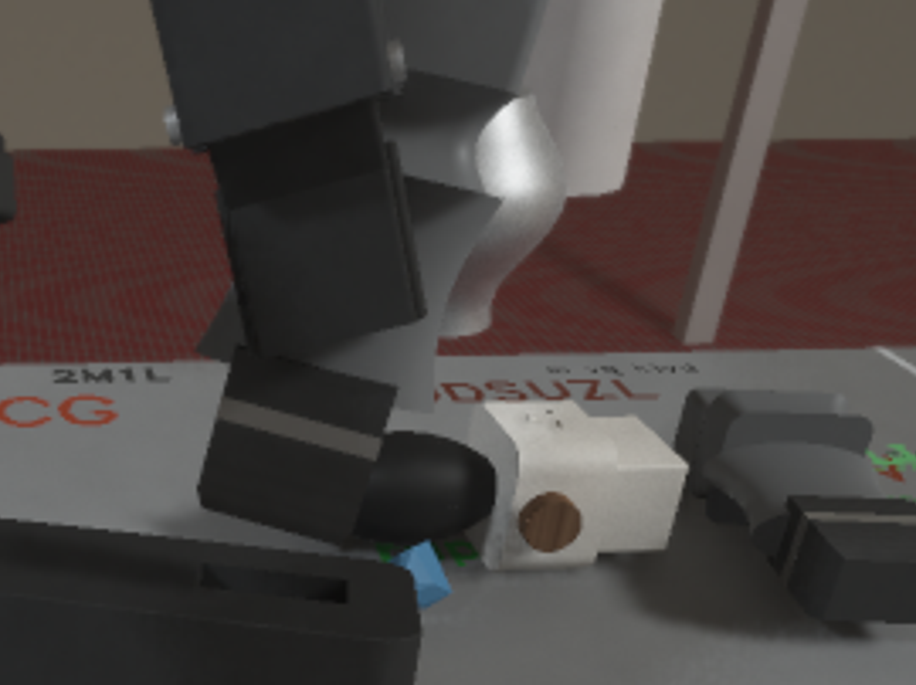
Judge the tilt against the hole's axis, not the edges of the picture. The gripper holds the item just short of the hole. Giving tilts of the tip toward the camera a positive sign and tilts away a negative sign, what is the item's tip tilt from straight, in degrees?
-3°

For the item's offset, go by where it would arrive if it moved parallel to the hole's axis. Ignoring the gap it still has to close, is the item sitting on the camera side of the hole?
Yes

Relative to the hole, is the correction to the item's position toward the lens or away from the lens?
Away from the lens

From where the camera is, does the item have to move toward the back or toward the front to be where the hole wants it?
back

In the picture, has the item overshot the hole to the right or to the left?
It has overshot to the left.

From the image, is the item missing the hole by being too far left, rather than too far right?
Yes

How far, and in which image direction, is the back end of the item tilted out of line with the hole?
10° to the right

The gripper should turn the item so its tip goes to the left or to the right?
So the tip goes to the right.
